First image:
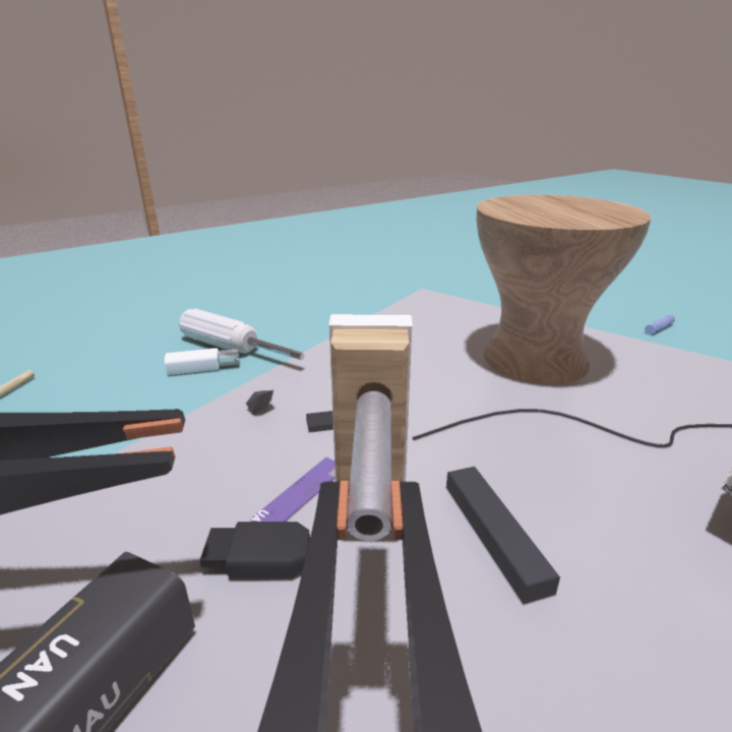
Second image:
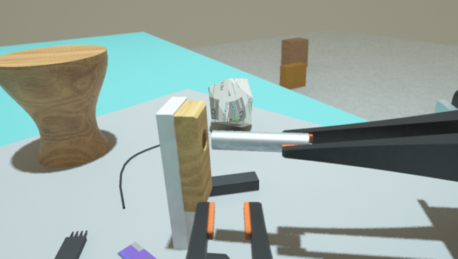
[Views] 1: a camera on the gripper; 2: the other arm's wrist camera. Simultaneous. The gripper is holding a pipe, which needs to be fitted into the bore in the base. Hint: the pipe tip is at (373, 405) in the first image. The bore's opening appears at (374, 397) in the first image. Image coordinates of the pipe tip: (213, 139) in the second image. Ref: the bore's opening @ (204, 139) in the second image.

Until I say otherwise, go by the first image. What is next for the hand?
It's lined up and straight, so slide it straight in.
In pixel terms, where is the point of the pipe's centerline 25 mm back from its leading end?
(372, 445)
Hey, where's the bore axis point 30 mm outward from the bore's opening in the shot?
(372, 443)
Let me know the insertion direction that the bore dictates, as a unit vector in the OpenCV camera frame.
[0.02, -0.47, 0.88]
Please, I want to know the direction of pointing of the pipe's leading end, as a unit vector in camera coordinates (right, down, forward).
[0.03, -0.47, 0.88]
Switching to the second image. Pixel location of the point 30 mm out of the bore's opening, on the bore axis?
(249, 141)
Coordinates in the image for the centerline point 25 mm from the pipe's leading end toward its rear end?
(250, 141)
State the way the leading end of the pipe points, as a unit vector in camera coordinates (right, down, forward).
[-0.99, -0.03, 0.17]
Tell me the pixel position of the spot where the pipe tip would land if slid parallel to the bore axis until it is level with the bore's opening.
(204, 139)
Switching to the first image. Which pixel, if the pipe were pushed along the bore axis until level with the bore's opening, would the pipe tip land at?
(373, 397)
